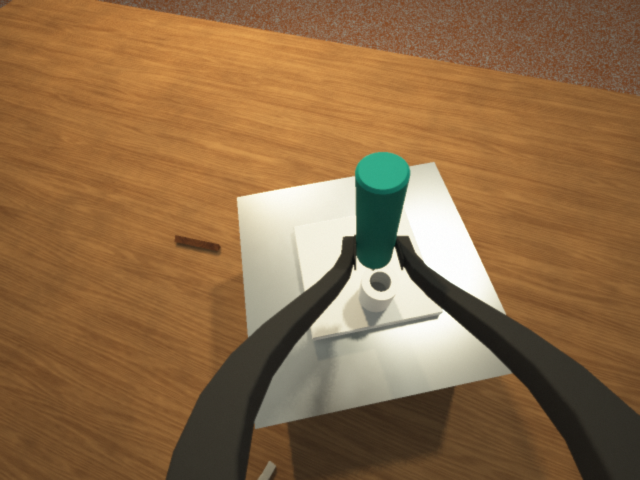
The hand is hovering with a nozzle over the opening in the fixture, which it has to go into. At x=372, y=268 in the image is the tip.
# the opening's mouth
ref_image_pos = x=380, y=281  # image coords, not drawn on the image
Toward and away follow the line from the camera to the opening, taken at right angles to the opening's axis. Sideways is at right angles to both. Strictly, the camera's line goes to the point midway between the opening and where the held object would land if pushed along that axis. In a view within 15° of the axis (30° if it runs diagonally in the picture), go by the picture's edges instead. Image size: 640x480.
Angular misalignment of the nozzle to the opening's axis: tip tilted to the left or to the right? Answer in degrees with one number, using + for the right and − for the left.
4.1
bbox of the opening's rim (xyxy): [369, 271, 391, 291]
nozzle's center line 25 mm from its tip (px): x=374, y=246
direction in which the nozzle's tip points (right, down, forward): [0.11, 0.47, 0.88]
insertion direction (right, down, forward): [0.04, 0.45, 0.89]
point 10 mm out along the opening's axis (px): x=382, y=275
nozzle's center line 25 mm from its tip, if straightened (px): x=378, y=247
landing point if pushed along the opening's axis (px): x=369, y=280
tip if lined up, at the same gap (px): x=385, y=269
